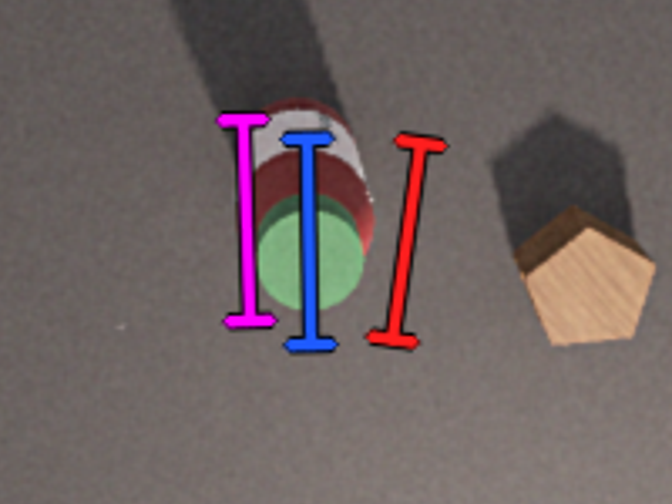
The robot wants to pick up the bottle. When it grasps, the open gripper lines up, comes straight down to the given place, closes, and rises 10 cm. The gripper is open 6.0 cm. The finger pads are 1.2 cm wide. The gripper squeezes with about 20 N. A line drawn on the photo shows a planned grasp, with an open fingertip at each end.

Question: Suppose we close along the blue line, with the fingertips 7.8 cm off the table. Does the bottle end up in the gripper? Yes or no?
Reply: Yes
